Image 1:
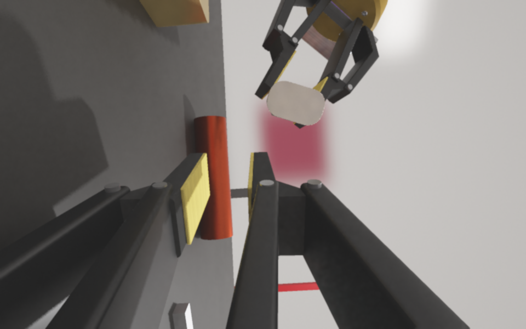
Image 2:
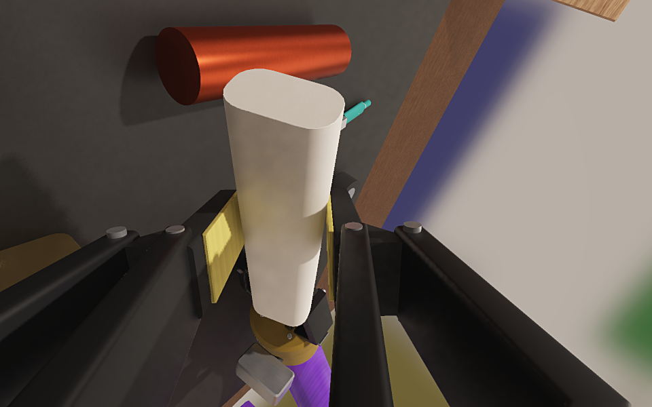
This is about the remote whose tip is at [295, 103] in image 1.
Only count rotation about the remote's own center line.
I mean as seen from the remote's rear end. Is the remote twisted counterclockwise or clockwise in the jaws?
Clockwise
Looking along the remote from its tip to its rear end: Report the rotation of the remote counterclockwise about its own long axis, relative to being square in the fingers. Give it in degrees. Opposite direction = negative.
20
